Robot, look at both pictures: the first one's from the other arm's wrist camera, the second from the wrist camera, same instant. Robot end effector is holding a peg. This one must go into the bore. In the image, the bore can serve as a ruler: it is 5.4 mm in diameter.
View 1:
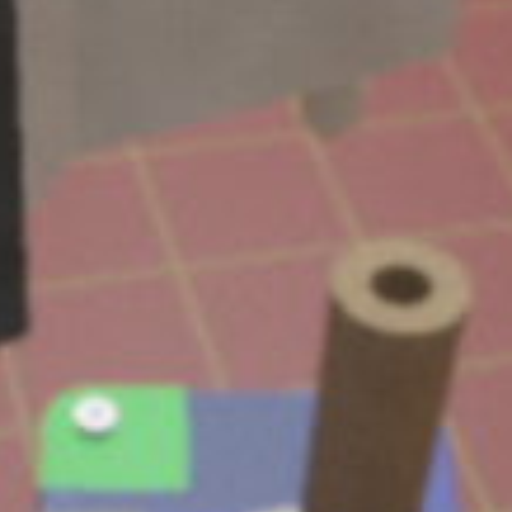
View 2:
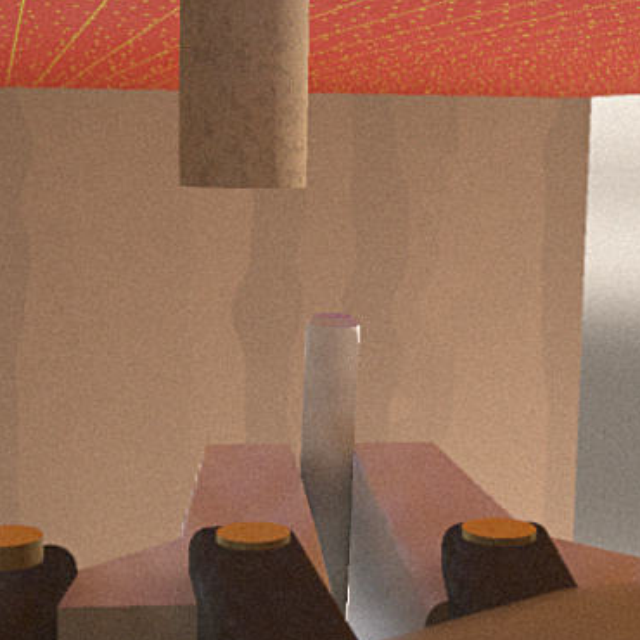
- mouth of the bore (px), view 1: (401, 285)
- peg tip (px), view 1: (328, 124)
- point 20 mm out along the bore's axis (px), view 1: (440, 68)
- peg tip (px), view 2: (333, 315)
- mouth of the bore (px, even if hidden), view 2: (242, 185)
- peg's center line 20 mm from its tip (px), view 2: (323, 536)
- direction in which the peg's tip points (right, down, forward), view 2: [0.04, -0.99, -0.13]
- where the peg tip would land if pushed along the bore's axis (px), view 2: (335, 188)
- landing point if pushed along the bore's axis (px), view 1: (313, 237)
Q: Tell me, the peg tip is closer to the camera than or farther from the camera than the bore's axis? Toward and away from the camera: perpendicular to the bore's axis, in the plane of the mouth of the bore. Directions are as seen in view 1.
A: farther
